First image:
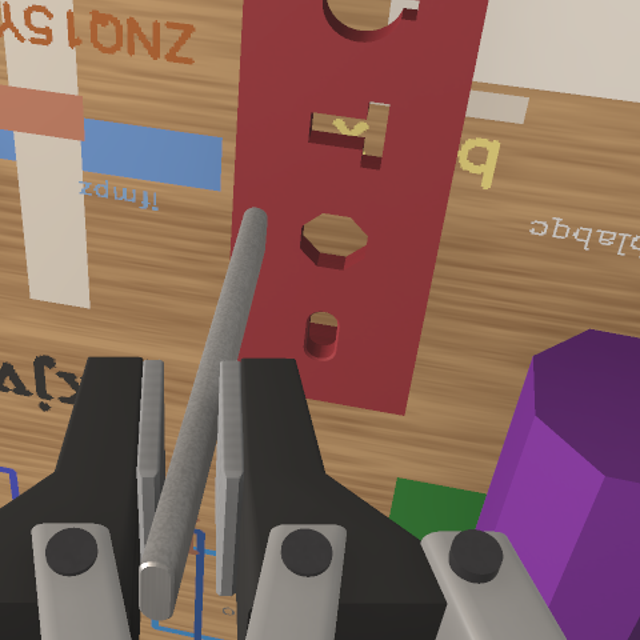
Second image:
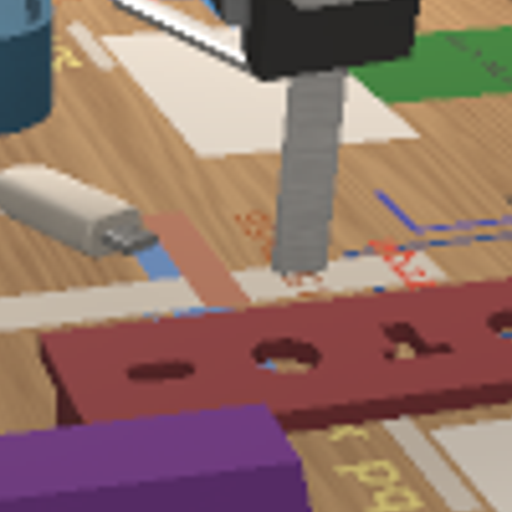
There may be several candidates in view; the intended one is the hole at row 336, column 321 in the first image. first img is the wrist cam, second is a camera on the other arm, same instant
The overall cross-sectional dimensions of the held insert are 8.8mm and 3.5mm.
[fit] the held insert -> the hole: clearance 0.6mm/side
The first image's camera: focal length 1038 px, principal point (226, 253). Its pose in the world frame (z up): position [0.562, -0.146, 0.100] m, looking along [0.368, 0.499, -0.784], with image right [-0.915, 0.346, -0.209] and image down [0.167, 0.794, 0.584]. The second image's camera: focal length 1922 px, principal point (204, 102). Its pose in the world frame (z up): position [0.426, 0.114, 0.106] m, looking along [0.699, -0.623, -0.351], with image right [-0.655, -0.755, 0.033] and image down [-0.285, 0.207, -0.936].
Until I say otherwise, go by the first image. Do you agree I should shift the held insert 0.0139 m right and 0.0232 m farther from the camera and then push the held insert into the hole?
Yes. It's already straight, so go ahead.
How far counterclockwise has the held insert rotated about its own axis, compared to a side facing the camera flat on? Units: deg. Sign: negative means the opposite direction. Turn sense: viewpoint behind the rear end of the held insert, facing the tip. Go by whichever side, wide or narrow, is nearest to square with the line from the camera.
+9.2
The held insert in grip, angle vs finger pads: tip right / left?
Right
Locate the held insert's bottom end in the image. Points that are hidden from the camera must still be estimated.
(254, 232)
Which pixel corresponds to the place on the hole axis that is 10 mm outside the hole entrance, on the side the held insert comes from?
(312, 378)
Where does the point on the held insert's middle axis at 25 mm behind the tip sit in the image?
(224, 342)
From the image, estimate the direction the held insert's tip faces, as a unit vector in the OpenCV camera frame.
[0.17, -0.57, 0.81]
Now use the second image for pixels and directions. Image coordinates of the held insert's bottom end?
(298, 269)
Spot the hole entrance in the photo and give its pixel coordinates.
(161, 370)
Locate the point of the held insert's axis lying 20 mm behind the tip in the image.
(310, 148)
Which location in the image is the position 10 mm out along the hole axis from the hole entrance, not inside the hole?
(162, 308)
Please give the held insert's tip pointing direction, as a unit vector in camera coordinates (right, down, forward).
[-0.07, 0.92, 0.37]
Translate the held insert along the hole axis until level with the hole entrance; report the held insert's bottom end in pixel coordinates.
(295, 317)
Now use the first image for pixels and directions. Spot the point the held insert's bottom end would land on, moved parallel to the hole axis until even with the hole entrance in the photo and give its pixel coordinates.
(264, 201)
